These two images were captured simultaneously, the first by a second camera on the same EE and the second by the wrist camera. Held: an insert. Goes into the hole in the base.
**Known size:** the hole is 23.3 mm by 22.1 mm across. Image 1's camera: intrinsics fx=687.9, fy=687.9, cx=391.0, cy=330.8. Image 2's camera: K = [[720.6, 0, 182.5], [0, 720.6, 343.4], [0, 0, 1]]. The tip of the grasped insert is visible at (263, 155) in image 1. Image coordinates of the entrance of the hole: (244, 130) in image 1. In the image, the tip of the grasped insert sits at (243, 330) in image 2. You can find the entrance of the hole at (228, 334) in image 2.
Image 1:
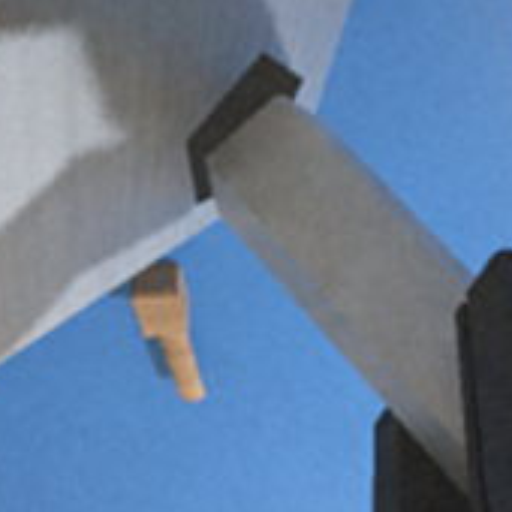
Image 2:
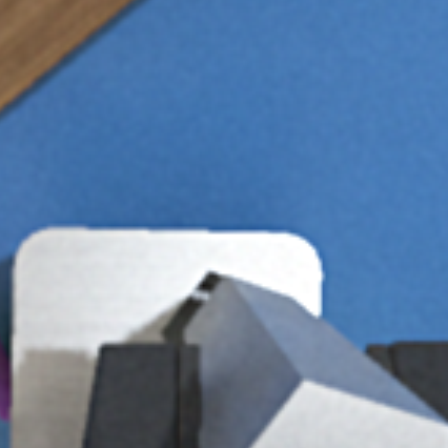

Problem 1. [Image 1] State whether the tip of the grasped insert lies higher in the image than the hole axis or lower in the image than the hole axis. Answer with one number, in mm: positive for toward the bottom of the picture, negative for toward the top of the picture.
1.2
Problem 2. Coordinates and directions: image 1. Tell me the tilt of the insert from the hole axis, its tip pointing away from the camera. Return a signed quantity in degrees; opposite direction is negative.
8
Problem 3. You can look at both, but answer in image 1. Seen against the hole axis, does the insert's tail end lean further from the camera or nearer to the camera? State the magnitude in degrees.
8° nearer
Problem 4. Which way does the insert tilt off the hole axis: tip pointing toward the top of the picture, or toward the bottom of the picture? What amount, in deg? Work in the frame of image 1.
9° up
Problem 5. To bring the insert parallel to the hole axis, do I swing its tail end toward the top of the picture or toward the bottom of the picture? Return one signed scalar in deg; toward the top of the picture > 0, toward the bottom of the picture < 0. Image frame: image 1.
9
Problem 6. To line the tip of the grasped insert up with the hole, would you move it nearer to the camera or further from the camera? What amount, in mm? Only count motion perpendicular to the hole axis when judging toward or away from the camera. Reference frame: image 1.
2.3 mm nearer
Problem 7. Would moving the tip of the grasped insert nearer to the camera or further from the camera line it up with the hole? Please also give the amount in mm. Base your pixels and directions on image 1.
2.3 mm nearer
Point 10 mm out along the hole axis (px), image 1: (302, 174)
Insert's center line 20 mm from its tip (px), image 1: (357, 258)
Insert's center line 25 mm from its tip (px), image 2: (263, 364)
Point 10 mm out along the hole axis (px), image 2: (233, 334)
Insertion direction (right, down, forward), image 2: [-0.02, 0.00, 1.00]
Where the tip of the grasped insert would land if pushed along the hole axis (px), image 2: (242, 330)
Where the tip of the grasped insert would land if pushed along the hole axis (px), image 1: (245, 142)
